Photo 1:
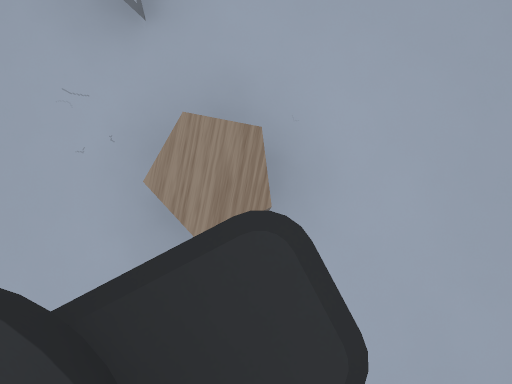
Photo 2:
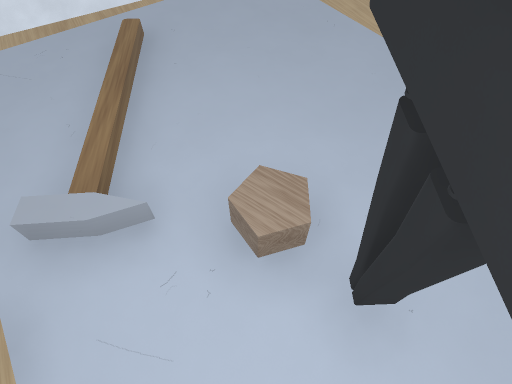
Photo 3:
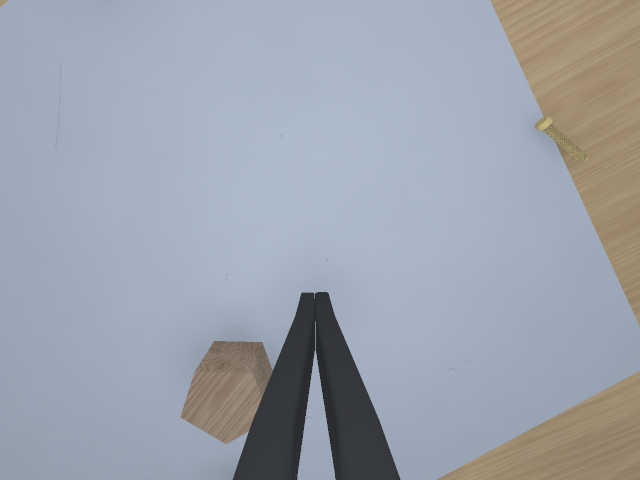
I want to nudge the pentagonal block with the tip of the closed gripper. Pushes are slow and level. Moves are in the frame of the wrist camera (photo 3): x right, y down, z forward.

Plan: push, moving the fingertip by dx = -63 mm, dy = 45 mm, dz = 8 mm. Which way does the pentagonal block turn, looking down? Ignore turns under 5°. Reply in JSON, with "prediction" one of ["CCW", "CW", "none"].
{"prediction": "CCW"}
